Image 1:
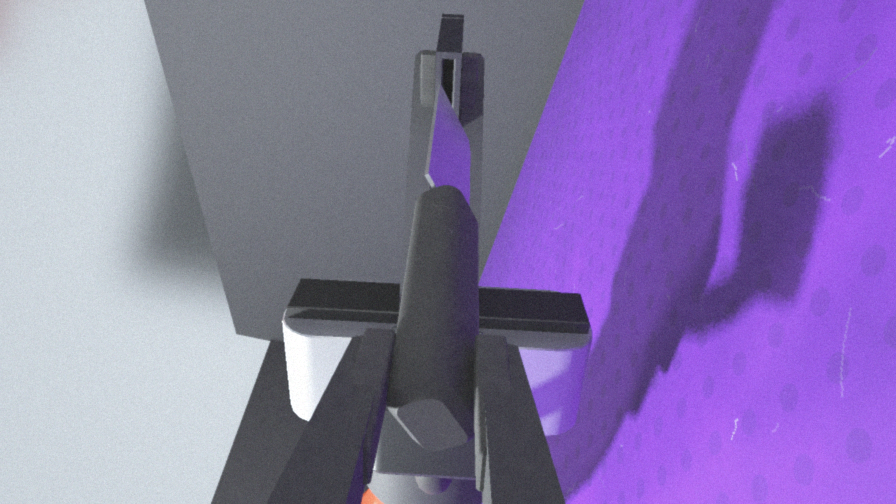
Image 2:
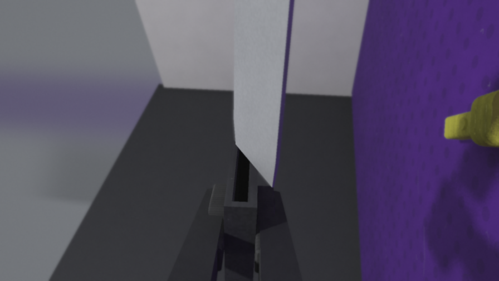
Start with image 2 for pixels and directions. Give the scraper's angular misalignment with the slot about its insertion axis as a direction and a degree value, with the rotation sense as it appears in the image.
anticlockwise 28 deg

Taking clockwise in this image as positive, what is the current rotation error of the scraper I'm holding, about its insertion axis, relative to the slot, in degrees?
-28°

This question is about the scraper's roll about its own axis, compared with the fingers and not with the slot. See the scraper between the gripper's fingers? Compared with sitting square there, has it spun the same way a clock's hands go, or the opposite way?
It has spun the opposite way to a clock's hands, by 28°.

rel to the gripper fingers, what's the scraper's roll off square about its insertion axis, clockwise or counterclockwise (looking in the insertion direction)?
counterclockwise

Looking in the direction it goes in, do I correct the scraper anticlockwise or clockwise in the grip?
clockwise

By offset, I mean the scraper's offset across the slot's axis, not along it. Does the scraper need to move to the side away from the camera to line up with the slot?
Yes

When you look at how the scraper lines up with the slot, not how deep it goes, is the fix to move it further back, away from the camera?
Yes

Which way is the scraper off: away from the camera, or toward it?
toward

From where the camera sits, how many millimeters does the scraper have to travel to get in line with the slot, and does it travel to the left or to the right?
2.7 mm, to the left
